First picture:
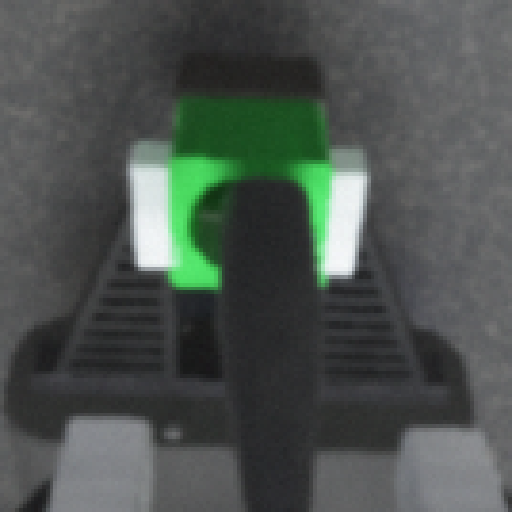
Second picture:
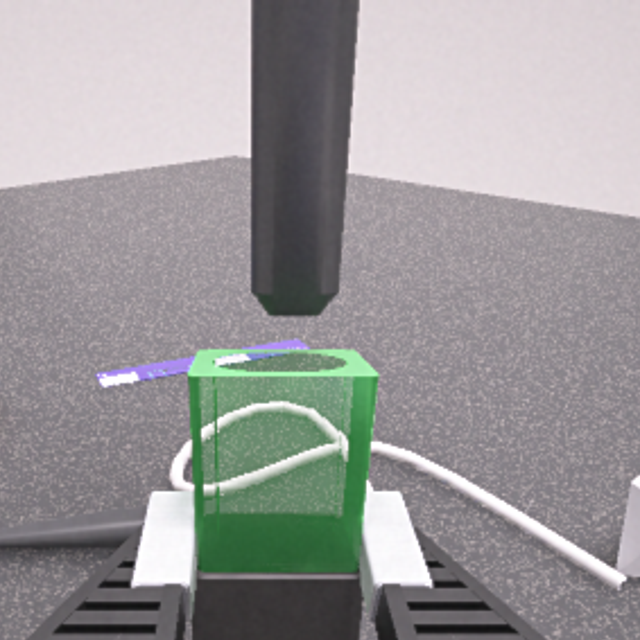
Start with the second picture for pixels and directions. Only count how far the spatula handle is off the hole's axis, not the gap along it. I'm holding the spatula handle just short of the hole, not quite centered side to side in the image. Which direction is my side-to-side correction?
Leftward.
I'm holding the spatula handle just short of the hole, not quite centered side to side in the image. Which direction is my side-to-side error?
Rightward.
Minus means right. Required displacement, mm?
2.3 mm
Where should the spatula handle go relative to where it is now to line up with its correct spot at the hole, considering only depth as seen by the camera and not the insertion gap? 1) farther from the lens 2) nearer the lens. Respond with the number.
2
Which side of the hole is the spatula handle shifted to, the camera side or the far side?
The far side, 9.0 mm.
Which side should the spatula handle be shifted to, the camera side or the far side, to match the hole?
The camera side, 9.0 mm.
